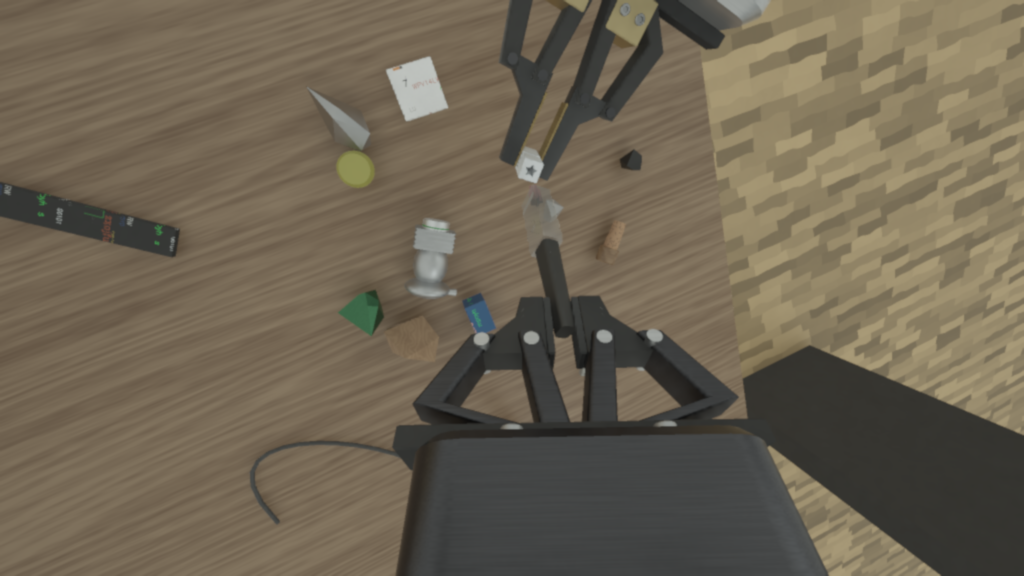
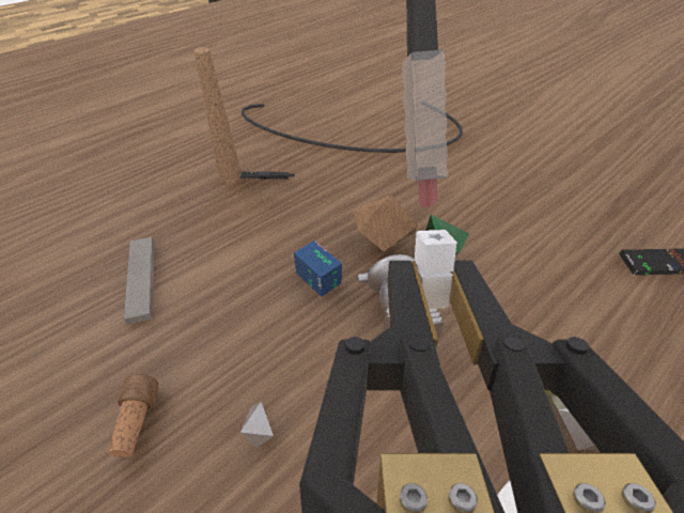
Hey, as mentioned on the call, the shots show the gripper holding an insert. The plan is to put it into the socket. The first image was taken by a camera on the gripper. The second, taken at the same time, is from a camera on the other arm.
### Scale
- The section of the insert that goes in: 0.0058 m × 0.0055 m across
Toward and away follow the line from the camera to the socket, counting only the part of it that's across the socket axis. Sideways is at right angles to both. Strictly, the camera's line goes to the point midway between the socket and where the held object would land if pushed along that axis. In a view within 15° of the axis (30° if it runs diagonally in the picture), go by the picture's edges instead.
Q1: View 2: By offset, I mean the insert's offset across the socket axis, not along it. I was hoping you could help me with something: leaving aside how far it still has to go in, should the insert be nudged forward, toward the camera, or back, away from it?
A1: forward
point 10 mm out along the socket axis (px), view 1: (534, 178)
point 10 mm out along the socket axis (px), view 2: (439, 204)
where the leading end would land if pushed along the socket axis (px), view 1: (531, 181)
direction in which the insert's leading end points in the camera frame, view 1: [-0.09, -0.76, 0.65]
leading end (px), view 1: (533, 187)
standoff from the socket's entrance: 8 mm
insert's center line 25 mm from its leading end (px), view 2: (424, 121)
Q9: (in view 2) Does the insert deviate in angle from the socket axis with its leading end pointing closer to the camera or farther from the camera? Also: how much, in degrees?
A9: 10° closer
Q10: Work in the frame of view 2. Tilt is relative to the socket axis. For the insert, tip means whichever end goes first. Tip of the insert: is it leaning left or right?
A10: Right.
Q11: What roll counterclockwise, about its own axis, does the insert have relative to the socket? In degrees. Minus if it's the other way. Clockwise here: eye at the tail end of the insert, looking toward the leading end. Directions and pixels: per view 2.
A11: -2
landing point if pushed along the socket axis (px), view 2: (425, 230)
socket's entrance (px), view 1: (531, 171)
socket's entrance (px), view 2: (436, 236)
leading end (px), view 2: (427, 206)
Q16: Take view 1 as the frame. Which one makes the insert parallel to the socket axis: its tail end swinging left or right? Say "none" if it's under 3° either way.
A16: right
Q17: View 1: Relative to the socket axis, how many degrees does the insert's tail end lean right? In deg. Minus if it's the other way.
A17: -5
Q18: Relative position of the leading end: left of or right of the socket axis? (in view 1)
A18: left
